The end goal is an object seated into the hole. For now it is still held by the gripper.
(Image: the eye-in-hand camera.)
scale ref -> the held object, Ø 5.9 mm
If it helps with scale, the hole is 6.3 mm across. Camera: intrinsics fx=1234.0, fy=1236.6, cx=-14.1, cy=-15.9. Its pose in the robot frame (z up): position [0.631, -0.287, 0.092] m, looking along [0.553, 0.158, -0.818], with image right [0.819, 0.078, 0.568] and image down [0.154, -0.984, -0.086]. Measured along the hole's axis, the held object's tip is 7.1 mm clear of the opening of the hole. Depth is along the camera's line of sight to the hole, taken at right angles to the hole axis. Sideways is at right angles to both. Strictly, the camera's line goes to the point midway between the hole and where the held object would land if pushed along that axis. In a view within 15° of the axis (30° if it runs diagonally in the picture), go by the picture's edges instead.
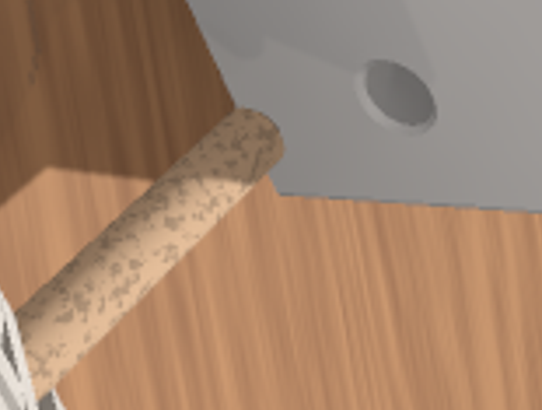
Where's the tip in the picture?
[261, 130]

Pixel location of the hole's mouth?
[394, 98]

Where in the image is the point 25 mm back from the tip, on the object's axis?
[75, 309]

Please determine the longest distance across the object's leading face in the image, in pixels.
47 px

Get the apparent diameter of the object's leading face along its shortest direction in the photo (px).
28 px

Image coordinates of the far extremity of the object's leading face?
[252, 140]

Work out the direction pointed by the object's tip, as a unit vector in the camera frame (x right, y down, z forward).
[0.69, -0.49, 0.53]

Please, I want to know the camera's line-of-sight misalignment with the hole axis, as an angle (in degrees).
47°

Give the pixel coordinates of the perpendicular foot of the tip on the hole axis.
[350, 144]

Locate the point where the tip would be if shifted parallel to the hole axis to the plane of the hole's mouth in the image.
[306, 87]

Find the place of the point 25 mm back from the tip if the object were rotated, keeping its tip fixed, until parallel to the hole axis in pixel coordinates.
[74, 308]

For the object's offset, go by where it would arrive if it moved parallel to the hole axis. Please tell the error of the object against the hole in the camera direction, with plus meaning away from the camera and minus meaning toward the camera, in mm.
+7.0 mm

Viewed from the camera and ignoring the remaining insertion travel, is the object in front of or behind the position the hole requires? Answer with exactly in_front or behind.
behind

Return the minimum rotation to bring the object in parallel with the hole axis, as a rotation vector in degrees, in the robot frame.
[0, 0, 0]
